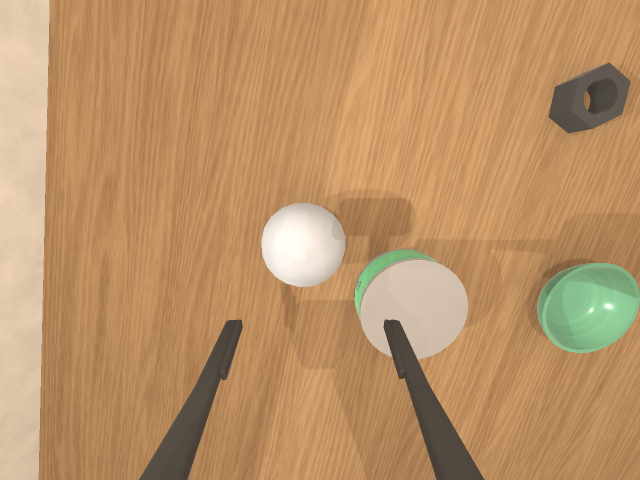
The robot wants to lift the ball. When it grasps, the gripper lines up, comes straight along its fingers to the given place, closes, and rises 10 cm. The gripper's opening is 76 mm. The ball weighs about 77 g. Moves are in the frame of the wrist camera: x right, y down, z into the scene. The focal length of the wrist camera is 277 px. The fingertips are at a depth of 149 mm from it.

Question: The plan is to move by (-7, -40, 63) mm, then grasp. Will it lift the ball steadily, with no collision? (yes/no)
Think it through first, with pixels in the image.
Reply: Open fingertips: (256, 246) and (356, 246)
Their height above the table: 28 mm
Way in: clear.
The fingers overlap it by 34 mm from their tips.
Width at the pads: 62 mm
Once gripped, the pads press on it head-on.
Weight: about 77 g
Center of mass: (303, 244)
The pads can hold that.
Answer: yes

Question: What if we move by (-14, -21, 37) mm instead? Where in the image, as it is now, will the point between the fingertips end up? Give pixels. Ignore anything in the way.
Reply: (293, 275)

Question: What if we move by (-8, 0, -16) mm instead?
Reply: (296, 332)

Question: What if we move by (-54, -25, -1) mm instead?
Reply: (212, 277)

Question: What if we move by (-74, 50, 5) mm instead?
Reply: (180, 411)
